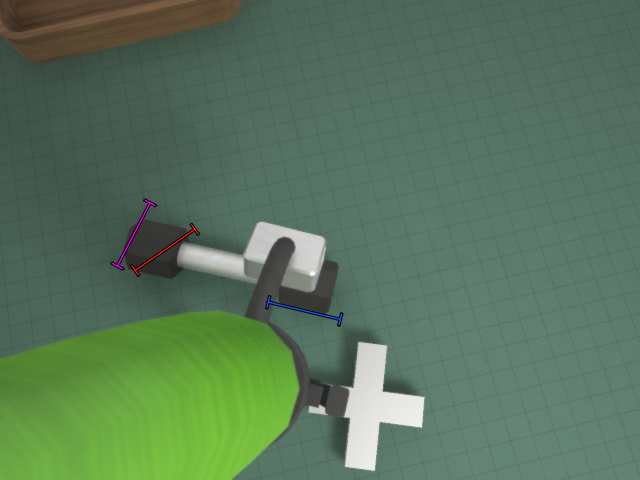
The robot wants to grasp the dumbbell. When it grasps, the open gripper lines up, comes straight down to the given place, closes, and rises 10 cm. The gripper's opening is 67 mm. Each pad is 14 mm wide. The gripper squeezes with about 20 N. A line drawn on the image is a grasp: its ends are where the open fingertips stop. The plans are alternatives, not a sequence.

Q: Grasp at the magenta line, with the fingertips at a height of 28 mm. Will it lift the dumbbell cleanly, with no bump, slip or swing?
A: No.

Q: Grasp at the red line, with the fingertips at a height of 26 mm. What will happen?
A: A finger hits the dumbbell on the way in.

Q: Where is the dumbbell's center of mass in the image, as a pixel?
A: [232, 265]
